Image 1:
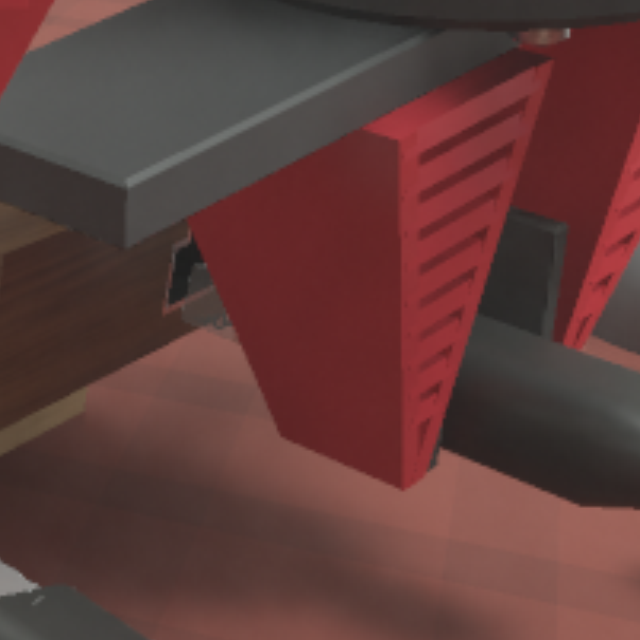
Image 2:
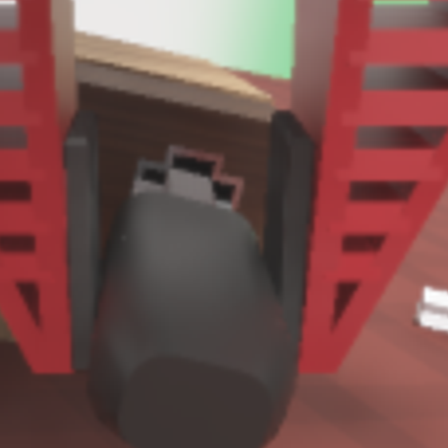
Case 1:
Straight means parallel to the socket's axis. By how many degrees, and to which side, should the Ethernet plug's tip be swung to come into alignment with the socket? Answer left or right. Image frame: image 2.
12.3 degrees, left
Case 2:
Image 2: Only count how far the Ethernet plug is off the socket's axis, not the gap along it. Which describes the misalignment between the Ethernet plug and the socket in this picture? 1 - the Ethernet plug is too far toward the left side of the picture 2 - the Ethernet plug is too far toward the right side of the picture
1
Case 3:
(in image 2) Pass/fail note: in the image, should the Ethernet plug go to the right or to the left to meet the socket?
To the right
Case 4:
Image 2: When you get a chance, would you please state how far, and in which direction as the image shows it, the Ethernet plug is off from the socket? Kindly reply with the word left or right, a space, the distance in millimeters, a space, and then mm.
left 1.8 mm
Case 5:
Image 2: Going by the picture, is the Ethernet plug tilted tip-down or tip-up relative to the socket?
tip-down
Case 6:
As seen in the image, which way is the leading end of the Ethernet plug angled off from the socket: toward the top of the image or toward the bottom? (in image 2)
bottom
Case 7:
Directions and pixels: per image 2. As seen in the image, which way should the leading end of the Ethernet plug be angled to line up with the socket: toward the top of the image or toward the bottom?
top
